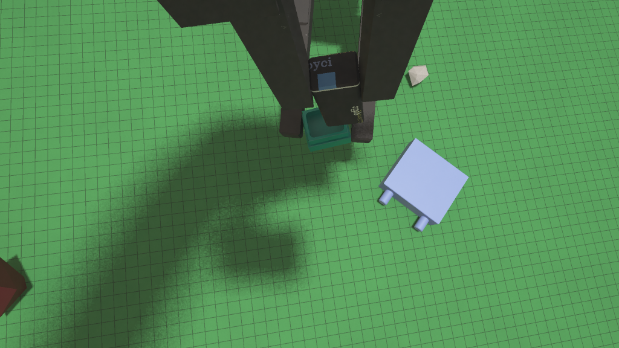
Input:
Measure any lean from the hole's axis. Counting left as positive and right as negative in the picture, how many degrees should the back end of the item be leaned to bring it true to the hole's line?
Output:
-4°
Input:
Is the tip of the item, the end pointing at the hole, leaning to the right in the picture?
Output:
Yes
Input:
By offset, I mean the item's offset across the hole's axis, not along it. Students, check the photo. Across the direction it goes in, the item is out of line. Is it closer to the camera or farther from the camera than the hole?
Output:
Closer
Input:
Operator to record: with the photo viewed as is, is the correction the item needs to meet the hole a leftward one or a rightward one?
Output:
Leftward
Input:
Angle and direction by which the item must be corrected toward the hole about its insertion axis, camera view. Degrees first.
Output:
8° counterclockwise
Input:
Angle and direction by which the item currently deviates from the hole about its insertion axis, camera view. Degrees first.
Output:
8° clockwise
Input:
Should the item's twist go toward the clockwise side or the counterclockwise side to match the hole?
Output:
counterclockwise
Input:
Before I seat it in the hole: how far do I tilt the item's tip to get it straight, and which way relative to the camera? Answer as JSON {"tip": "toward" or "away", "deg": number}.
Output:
{"tip": "away", "deg": 4}
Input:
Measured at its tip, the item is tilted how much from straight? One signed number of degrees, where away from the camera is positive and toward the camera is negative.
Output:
-4°
